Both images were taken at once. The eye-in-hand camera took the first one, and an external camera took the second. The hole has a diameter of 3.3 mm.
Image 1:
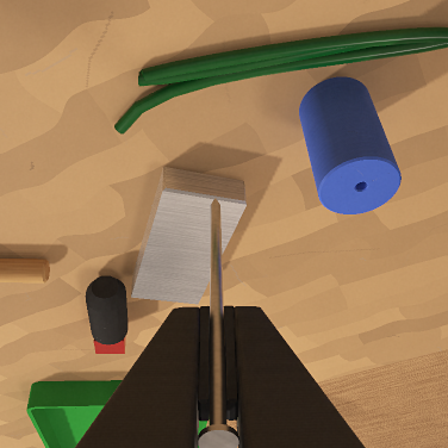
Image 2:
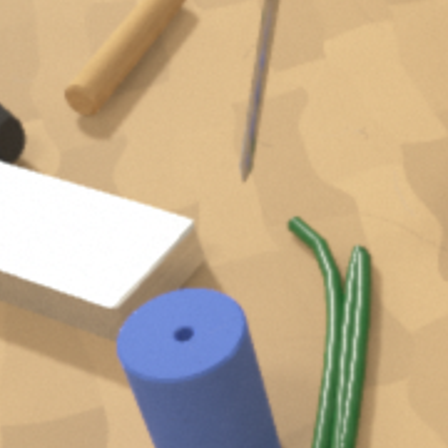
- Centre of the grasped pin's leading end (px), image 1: [215, 198]
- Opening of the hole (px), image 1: [361, 186]
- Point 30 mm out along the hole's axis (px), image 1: [389, 275]
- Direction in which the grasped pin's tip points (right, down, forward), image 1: [-0.03, -0.54, 0.84]
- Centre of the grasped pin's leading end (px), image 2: [243, 182]
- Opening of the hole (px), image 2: [184, 333]
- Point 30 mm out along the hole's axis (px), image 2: [140, 200]
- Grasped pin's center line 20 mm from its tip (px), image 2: [256, 101]
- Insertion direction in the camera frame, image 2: [0.09, 0.70, 0.71]
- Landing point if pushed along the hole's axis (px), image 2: [244, 187]
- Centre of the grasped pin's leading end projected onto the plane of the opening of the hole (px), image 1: [215, 196]

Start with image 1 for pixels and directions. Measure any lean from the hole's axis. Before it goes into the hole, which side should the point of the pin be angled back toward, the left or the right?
It should be angled back toward the right.

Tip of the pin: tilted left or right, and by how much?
Left by 2°

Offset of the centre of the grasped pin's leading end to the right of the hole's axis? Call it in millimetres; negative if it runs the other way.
-40

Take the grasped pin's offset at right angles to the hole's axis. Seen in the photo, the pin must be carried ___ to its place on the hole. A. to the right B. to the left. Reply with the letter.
A

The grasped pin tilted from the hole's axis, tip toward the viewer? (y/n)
No

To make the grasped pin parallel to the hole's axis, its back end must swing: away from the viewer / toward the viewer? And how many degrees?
Away, 18°
